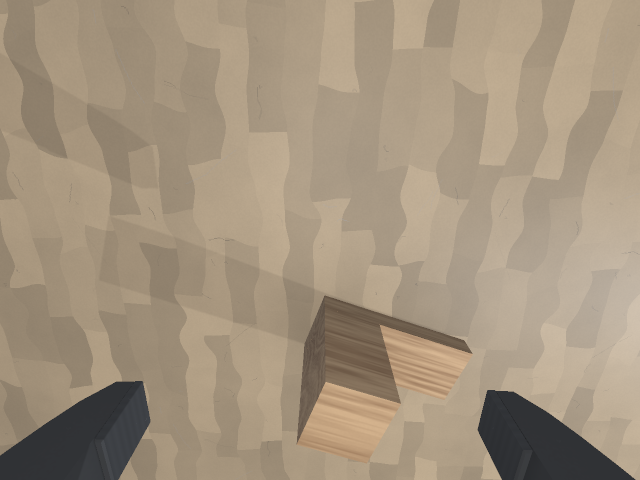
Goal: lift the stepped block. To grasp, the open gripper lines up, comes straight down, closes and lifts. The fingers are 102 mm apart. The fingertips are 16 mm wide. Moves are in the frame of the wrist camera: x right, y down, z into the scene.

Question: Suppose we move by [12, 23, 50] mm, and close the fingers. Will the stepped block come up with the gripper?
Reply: Yes.
